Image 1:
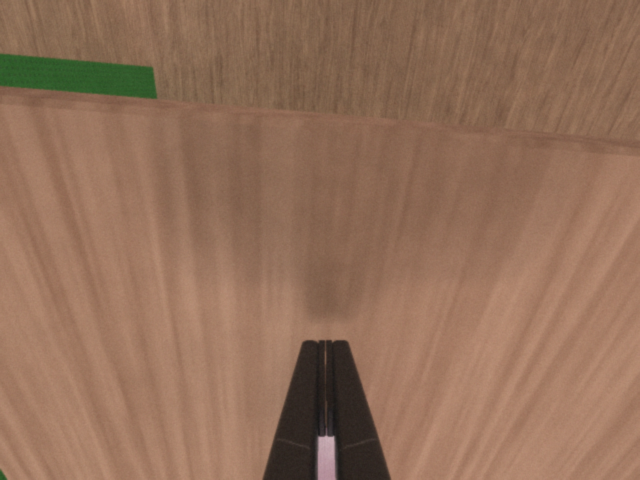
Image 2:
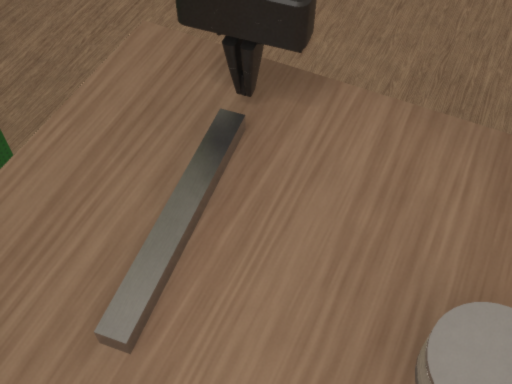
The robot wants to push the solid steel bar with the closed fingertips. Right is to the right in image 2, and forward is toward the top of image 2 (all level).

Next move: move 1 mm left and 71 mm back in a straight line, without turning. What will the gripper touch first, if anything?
The solid steel bar
